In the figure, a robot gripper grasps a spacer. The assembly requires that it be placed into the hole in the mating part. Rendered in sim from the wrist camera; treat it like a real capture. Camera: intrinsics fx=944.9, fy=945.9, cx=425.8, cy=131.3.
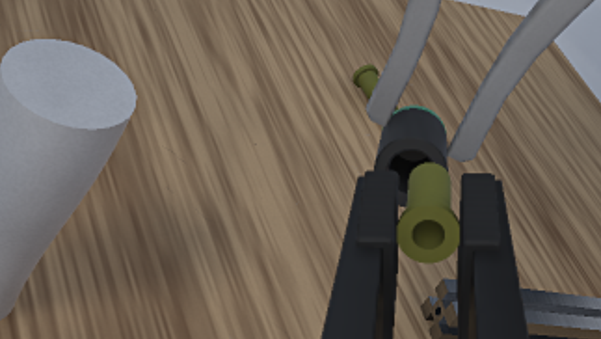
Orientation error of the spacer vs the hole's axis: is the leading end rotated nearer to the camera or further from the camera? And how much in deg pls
nearer, 5.8°
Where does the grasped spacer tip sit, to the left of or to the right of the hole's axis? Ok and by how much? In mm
right, 4 mm
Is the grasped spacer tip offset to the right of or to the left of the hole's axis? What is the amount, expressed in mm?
right, 4 mm
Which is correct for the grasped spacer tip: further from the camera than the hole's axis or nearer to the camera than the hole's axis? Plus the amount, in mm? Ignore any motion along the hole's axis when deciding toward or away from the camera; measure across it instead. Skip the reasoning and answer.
nearer, 2 mm
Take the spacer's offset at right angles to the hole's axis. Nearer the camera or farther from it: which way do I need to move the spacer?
Farther from it.
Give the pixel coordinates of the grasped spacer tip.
[429, 182]
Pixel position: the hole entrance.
[410, 173]
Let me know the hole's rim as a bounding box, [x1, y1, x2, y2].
[388, 151, 433, 194]
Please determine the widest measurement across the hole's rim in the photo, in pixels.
45 px
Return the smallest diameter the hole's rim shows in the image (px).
43 px
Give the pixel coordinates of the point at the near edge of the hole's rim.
[412, 151]
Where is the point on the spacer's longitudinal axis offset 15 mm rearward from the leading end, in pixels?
[428, 214]
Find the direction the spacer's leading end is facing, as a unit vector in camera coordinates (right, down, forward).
[0.01, -0.35, 0.94]
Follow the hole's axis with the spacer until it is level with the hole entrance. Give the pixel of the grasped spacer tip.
[430, 163]
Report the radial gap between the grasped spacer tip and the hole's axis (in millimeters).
5 mm
